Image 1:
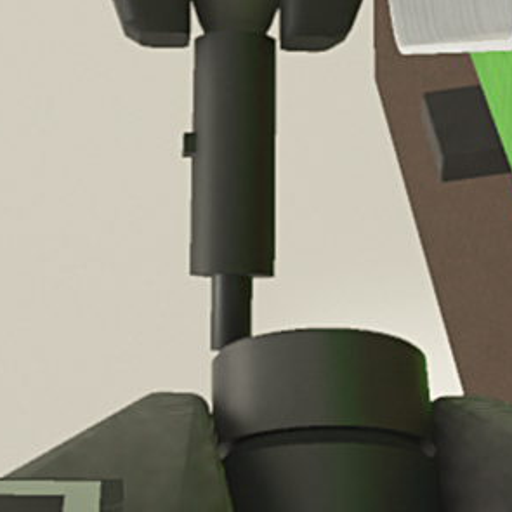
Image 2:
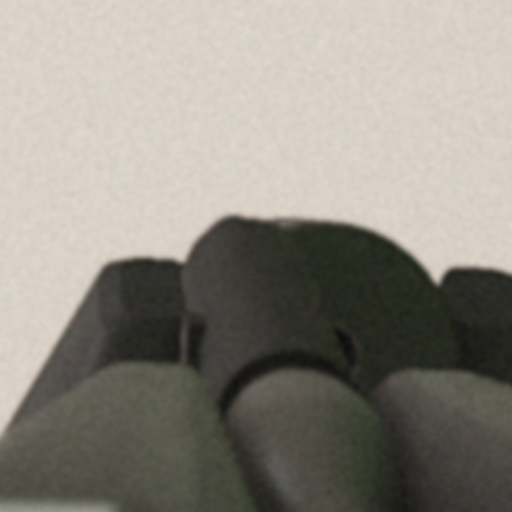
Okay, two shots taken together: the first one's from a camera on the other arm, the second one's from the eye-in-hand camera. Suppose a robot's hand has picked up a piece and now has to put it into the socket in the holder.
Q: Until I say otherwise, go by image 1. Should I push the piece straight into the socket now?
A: Not yet. Swing the piece's back end 3.0° left and 17.3° to the far side, pivoting on its tip. Move the piece 8 mm right and 7 mm to the near side. Then slide it straight in.
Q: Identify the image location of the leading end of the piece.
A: (231, 352)
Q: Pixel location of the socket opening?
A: (317, 360)
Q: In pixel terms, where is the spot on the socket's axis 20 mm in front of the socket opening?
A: (304, 152)
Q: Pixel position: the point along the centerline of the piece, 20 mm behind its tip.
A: (233, 138)
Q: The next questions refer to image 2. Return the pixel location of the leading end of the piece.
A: (233, 240)
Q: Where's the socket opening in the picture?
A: (327, 355)
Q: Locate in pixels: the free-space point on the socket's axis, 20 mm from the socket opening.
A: (372, 381)
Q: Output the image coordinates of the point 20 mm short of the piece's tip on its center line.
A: (268, 353)
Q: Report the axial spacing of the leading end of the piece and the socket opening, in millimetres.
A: 3 mm
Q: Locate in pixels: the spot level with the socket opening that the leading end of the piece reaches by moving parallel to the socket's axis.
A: (229, 239)
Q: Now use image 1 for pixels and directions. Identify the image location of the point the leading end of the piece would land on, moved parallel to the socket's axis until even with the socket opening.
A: (232, 385)
